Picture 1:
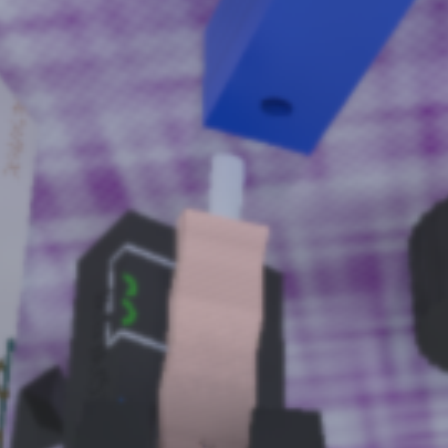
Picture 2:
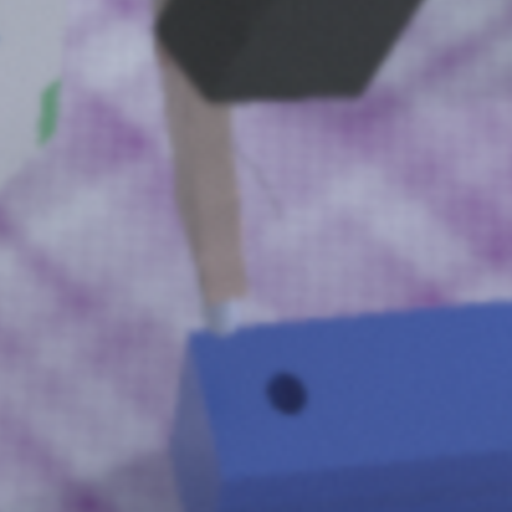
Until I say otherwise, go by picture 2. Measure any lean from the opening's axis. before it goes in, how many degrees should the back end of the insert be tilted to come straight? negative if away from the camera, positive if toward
-3°
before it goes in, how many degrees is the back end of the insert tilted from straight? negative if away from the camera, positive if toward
+3°
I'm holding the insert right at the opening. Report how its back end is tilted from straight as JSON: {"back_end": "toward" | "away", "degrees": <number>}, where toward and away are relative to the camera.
{"back_end": "toward", "degrees": 3}
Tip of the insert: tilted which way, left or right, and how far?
10° to the right
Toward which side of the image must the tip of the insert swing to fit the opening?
Left
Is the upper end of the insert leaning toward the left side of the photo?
Yes
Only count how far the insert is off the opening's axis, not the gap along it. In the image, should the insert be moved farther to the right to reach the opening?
Yes
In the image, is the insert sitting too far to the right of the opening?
No
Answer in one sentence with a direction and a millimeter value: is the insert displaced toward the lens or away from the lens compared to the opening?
It is displaced 2.1 mm away from the lens.
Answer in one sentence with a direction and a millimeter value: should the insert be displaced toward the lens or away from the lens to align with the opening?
It should be displaced 2.1 mm toward the lens.
